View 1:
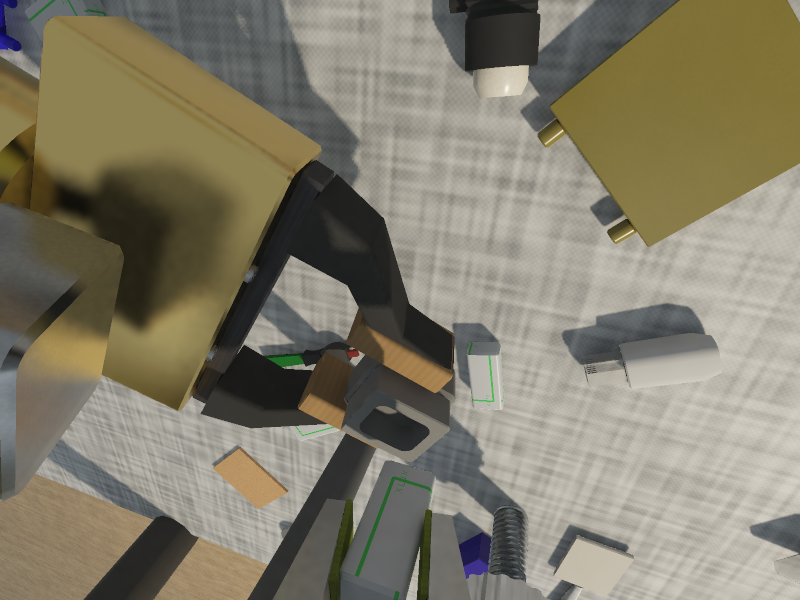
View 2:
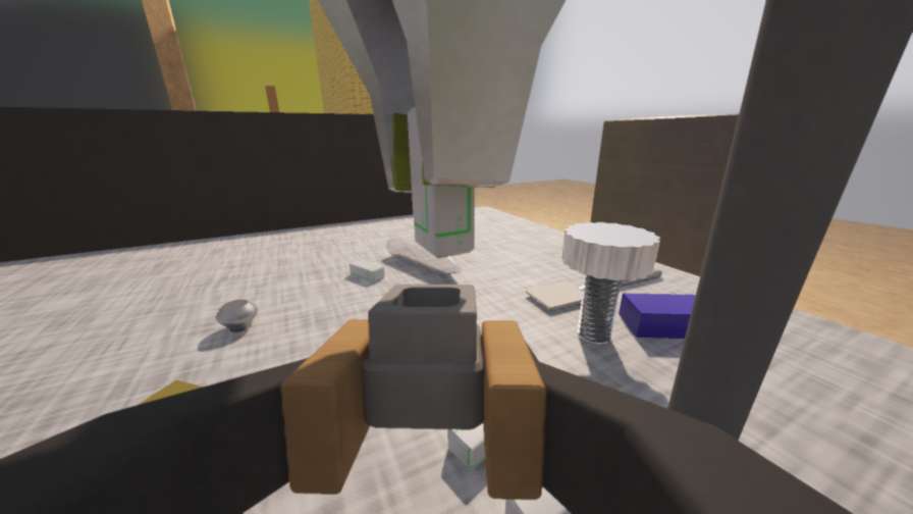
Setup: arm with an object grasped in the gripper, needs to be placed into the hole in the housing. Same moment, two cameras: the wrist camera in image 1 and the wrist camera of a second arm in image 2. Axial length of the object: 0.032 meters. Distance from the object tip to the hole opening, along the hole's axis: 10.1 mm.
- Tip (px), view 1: [409, 477]
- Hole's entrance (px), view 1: [394, 429]
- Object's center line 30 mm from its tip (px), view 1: [372, 588]
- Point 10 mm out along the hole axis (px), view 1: [389, 460]
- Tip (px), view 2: [443, 248]
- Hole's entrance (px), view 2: [428, 295]
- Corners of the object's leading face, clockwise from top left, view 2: [418, 243], [448, 239], [471, 252], [437, 258]
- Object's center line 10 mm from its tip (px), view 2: [442, 208]
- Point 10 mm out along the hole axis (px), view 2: [428, 252]
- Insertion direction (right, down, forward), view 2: [0.00, 0.99, 0.13]
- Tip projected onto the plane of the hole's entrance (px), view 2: [443, 287]
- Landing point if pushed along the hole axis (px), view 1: [412, 446]

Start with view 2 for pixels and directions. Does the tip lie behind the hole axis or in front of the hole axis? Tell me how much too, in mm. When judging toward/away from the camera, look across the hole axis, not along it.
Behind, 7.9 mm

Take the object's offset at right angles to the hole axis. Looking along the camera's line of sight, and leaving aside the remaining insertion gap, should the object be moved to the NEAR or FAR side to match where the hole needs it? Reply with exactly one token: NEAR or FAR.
NEAR

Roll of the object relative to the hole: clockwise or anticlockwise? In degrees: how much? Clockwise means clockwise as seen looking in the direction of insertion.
Anticlockwise, 29.2 deg

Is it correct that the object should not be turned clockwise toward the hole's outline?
No

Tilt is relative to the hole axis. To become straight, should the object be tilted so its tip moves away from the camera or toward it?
It should be tilted so its tip moves toward the camera.

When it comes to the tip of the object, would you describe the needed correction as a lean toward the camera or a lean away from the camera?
Toward

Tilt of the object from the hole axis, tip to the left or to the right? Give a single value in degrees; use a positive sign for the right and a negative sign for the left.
+1.3

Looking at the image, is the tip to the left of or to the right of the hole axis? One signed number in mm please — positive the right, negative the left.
+3.6

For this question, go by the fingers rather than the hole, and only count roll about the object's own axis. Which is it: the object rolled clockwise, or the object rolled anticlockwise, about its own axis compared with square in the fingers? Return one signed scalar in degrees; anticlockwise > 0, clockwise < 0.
-0.6
